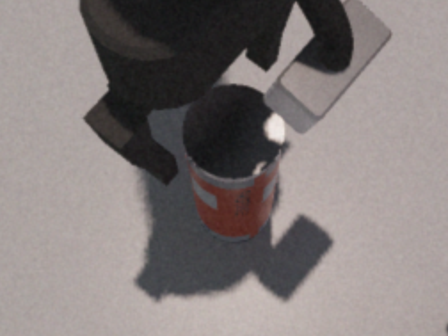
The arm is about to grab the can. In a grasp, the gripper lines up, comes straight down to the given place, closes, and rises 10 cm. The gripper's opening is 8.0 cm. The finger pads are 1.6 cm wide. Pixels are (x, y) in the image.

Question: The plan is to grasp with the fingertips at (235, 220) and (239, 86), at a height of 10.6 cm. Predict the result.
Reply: It's held firmly, and lifts cleanly.
